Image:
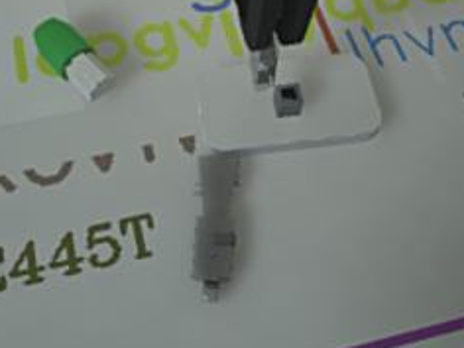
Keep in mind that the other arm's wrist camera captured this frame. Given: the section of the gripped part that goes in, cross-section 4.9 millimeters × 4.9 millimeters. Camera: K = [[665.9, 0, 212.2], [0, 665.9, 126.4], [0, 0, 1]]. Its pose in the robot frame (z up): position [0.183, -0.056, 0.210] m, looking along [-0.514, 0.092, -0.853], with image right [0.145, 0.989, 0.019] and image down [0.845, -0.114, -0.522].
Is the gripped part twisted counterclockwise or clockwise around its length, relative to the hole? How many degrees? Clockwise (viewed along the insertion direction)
Hard to tell from this view: somewhere between 10 deg clockwise and 31 deg counterclockwise. A closer look or another angle would help.
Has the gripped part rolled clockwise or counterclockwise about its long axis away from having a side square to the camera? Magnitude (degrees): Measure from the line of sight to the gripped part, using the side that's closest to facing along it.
Can't tell exactly from this view: probably between 8 deg clockwise and 33 deg counterclockwise. I'd look again from closer, or from another side.
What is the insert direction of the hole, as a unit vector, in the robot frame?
[0.00, 0.00, -1.00]
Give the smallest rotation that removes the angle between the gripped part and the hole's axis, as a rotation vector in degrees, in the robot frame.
[0, 4, 0]
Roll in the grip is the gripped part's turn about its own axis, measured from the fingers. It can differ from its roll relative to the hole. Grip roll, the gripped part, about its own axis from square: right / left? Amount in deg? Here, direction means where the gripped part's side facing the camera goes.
Unclear from this view: somewhere between 11 deg left and 29 deg right. A closer look or another angle would help.
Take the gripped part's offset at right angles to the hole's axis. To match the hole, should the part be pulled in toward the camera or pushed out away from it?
Pushed out
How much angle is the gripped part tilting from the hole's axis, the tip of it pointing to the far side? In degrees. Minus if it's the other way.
-3
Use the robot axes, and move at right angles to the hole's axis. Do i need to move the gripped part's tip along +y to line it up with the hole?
yes
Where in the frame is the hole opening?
(289, 94)
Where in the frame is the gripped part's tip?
(260, 86)
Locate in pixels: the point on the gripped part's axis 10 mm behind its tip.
(262, 67)
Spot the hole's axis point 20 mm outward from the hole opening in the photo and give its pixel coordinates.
(296, 60)
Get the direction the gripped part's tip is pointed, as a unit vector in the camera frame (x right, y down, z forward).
[-0.01, 0.57, 0.82]
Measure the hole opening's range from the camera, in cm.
23.9 cm
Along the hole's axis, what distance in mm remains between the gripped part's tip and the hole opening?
6.6 mm
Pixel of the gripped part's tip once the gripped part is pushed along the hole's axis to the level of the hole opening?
(258, 97)
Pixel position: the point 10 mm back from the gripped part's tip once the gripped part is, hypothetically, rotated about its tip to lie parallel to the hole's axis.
(262, 69)
